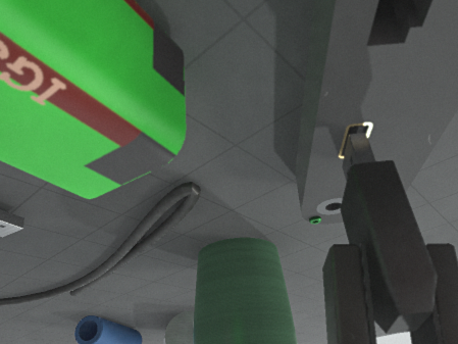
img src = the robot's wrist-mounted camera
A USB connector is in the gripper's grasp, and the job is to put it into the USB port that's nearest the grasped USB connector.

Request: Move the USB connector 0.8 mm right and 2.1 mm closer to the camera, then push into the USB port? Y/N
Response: No. Tilt the USB connector's rear end 4° left and 7° farther from the camera, pivoting on its tip. Then make that move, and slide it straight in.
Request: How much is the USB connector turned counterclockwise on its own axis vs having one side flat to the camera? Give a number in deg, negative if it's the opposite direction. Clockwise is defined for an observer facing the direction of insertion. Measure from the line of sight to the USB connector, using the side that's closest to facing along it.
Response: -21
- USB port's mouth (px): x=354, y=141
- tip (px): x=353, y=149
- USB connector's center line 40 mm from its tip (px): x=397, y=289
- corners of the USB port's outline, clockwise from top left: x=349, y=126, x=370, y=124, x=359, y=155, x=340, y=156
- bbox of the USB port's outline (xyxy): [340, 124, 370, 156]
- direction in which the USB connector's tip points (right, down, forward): [-0.12, -0.85, 0.51]
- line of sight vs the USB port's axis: 56°
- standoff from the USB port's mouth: 1.0 mm
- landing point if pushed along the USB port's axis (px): x=352, y=146
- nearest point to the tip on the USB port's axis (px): x=355, y=144
